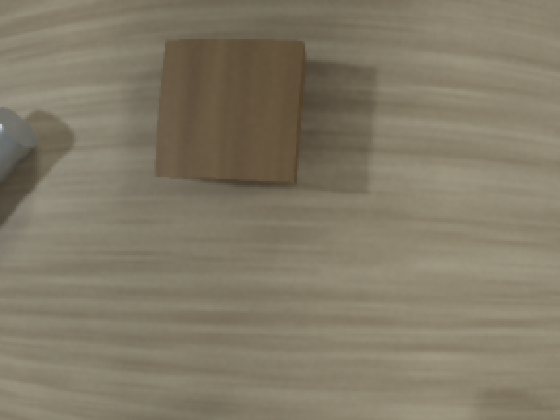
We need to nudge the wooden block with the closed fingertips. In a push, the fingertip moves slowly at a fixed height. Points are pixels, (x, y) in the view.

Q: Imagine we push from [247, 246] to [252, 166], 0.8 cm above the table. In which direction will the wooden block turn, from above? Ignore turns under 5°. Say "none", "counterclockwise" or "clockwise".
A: counterclockwise

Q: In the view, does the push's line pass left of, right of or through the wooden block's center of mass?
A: Right of it

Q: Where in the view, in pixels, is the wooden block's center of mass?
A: [233, 112]

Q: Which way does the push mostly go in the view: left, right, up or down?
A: up
